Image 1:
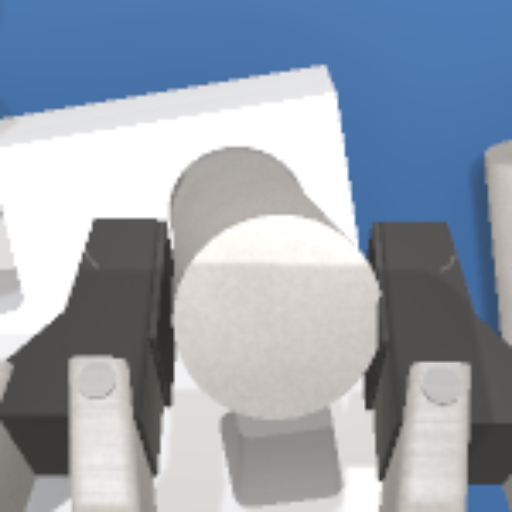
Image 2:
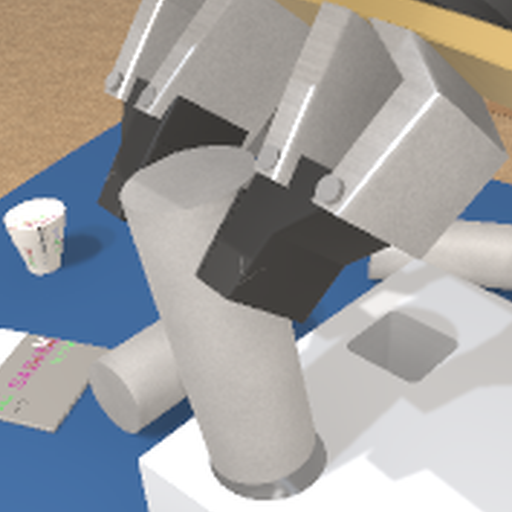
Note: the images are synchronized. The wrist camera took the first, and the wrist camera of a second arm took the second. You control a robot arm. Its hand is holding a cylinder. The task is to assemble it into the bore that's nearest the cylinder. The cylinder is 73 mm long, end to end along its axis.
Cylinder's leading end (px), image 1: (237, 214)
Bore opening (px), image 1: (237, 213)
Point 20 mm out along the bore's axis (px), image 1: (233, 245)
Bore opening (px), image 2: (268, 455)
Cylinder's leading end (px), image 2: (262, 442)
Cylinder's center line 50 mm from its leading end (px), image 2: (214, 273)
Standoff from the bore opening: 5.5 mm
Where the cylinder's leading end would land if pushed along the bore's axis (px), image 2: (263, 458)
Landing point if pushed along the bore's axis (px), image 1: (238, 206)
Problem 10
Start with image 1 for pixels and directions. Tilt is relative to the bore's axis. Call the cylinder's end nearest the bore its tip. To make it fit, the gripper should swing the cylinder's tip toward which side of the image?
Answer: Right
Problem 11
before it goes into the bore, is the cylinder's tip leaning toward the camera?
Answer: no
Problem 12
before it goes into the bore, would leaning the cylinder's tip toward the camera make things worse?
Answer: no
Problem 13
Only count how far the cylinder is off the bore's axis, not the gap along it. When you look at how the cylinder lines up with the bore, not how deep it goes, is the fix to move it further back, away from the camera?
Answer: Yes
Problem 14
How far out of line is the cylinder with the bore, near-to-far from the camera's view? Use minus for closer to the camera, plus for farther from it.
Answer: -1.5 mm
